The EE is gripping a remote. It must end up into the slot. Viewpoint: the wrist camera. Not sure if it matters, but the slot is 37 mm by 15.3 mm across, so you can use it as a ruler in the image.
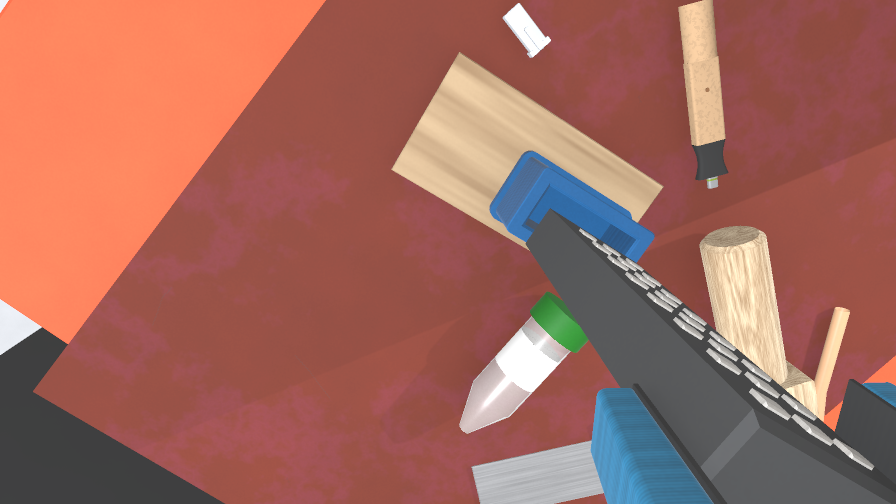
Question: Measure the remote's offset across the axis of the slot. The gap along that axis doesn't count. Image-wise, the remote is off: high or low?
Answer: Low

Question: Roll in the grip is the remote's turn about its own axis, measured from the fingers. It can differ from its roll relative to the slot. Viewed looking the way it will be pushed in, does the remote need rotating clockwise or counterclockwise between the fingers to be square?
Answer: counterclockwise

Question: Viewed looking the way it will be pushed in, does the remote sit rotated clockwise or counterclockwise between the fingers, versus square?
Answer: clockwise

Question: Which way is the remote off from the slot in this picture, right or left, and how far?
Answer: Left, 3.3 mm

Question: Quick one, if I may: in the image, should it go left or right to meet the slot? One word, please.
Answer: right

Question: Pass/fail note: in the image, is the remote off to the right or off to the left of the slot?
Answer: Off to the left
